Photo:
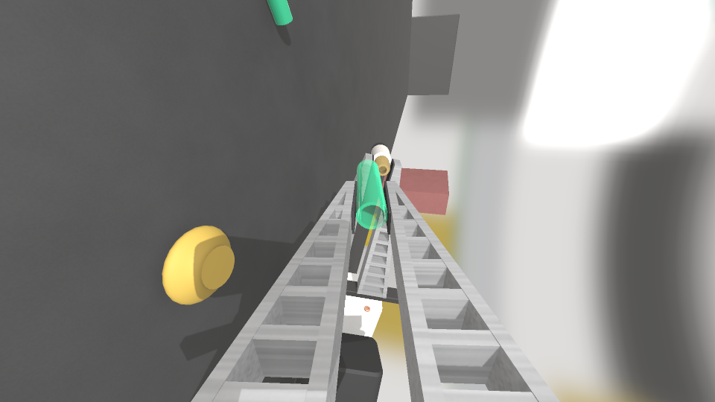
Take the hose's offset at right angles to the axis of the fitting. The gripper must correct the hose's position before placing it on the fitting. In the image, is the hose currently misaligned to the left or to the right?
To the left

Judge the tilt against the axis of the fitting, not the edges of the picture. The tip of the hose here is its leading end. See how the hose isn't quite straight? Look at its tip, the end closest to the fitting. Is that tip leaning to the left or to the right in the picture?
Left

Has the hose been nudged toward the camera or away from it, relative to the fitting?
Toward it
